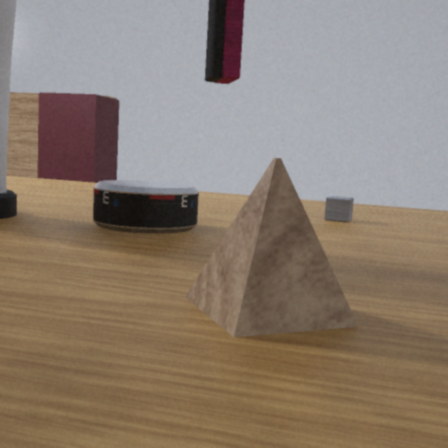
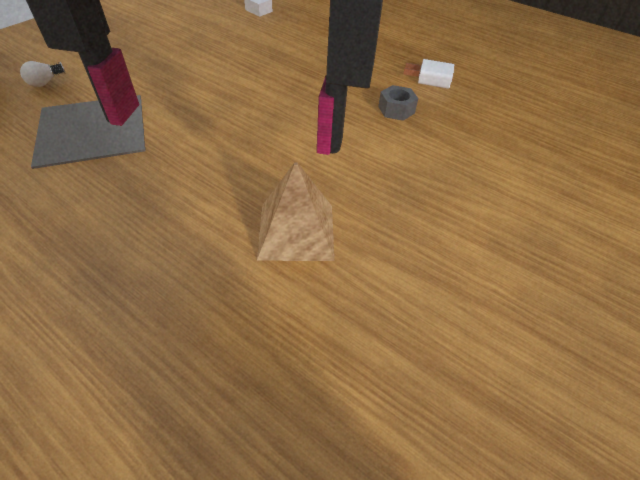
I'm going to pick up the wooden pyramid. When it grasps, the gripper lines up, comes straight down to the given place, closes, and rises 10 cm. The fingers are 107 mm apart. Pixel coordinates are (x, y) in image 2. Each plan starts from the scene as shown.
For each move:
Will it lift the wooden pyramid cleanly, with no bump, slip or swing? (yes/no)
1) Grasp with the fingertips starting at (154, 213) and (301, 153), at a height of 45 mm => no
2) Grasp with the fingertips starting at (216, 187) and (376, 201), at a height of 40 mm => yes
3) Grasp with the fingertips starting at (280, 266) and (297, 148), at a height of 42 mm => yes
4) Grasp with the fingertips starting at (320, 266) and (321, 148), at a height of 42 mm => yes
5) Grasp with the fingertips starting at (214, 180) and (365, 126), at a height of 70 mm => no
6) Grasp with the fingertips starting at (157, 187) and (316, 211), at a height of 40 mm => yes
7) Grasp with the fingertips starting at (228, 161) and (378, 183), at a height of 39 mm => no
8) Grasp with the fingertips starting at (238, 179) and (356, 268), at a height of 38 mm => no
